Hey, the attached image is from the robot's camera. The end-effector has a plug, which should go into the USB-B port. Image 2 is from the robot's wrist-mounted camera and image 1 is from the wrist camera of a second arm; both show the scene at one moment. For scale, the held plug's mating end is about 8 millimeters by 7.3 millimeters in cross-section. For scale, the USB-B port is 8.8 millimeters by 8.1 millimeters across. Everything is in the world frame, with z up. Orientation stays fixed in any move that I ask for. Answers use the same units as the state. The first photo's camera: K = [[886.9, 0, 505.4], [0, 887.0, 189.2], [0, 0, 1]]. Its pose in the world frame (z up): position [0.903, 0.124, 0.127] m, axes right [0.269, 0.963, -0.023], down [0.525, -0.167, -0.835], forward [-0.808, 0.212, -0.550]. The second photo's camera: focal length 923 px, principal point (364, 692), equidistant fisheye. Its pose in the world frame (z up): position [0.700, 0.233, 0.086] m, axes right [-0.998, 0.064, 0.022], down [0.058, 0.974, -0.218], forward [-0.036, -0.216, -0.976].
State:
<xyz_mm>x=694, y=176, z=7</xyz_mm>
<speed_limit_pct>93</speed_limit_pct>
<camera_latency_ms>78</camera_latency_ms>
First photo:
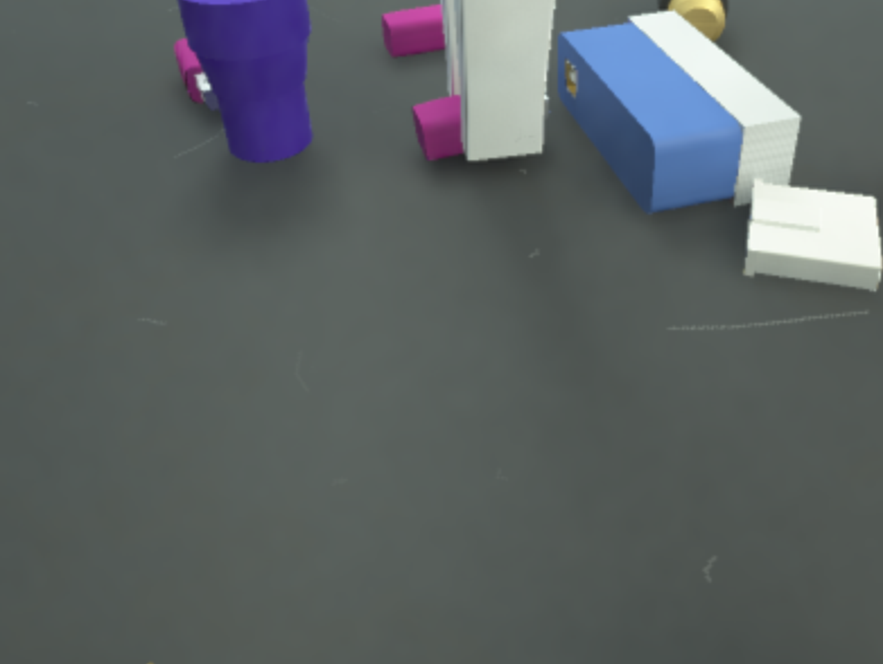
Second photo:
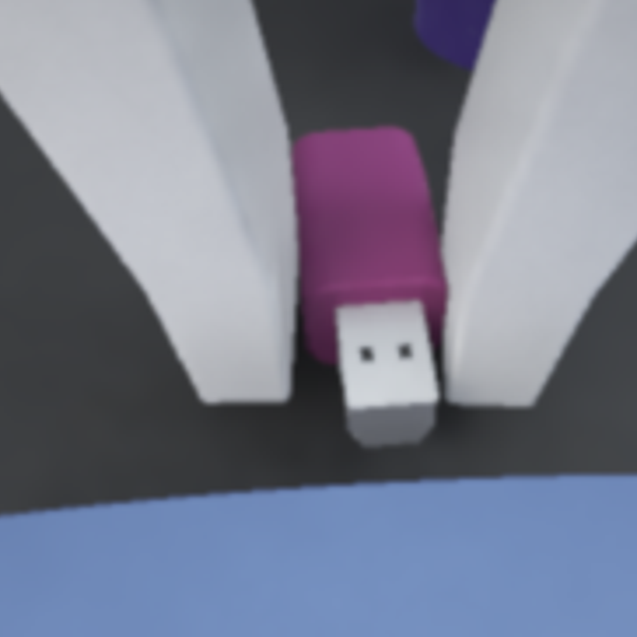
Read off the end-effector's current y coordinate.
176 mm
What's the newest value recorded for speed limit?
93%
